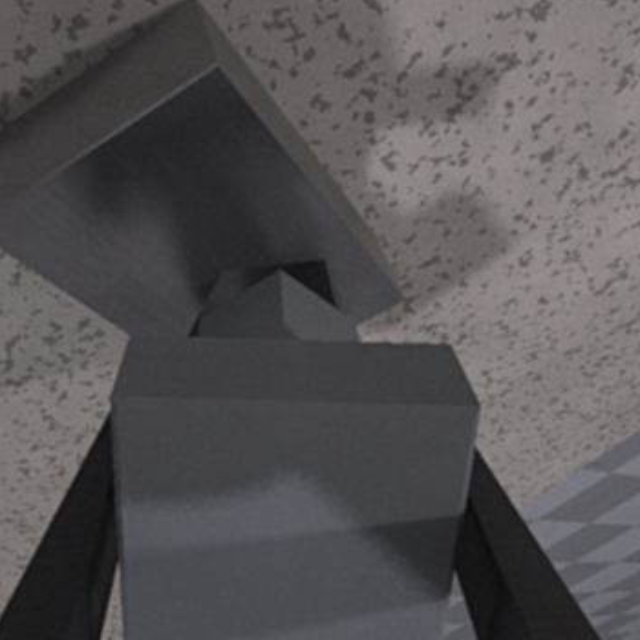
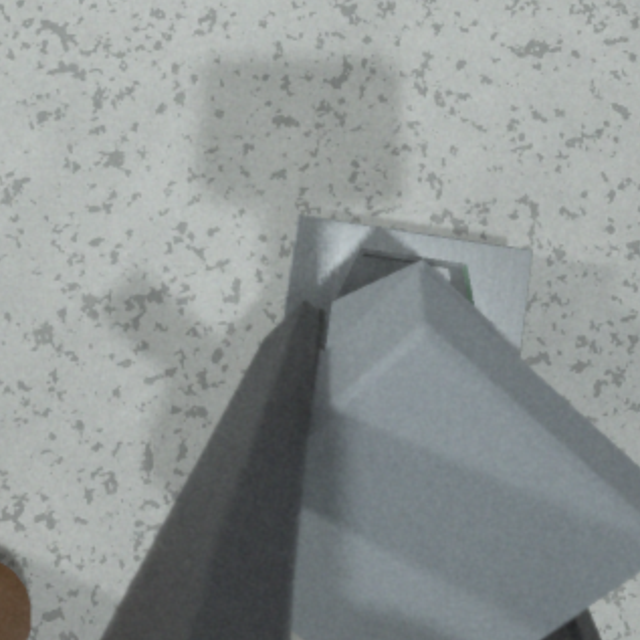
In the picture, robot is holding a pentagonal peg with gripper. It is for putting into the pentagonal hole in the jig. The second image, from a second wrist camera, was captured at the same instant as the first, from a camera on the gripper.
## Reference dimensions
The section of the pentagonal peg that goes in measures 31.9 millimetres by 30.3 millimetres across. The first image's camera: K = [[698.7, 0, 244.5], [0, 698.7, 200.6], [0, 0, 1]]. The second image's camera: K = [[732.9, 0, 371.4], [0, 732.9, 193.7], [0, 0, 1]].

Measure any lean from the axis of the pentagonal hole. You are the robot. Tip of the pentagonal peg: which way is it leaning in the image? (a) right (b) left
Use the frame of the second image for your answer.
a
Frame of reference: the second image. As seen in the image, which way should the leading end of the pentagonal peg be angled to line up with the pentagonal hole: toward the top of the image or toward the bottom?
bottom
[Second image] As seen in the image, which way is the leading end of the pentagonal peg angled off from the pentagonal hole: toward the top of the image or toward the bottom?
top
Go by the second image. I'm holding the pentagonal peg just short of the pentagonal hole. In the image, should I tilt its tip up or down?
Down
